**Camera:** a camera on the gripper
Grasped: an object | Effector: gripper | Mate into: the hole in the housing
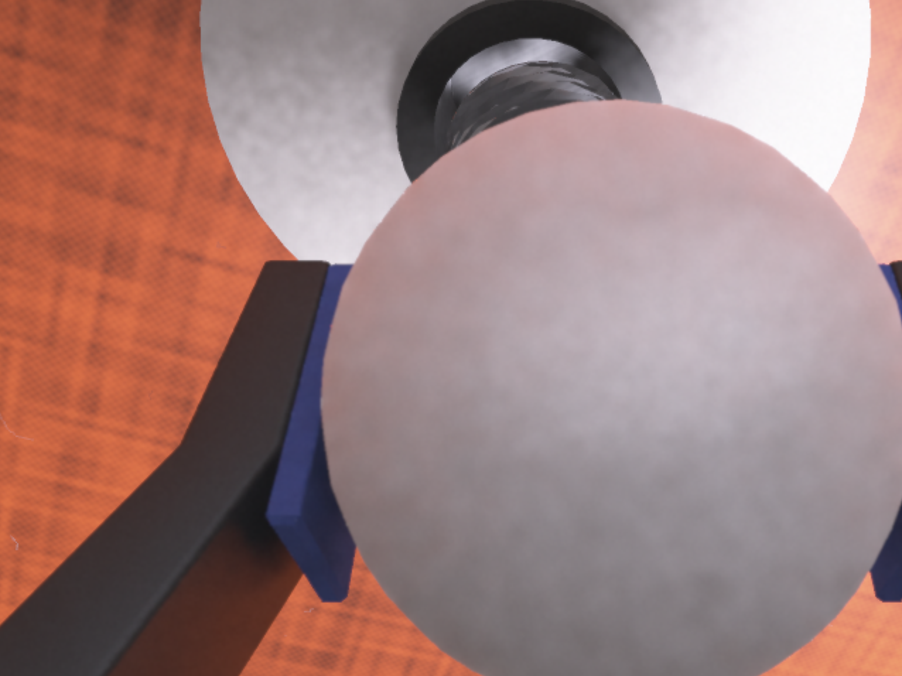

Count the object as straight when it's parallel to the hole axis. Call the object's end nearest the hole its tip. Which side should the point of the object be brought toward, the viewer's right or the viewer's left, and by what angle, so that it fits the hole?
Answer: The viewer's right, 6.0°
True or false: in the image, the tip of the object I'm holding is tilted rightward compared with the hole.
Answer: False
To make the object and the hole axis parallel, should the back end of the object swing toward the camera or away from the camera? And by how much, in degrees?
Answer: 1.1° away
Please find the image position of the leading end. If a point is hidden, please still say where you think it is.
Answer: (538, 149)
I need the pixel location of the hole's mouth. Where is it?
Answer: (531, 134)
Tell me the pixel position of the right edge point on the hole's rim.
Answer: (628, 134)
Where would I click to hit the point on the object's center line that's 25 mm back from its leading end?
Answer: (563, 225)
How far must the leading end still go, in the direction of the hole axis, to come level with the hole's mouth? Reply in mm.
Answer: 4.4 mm
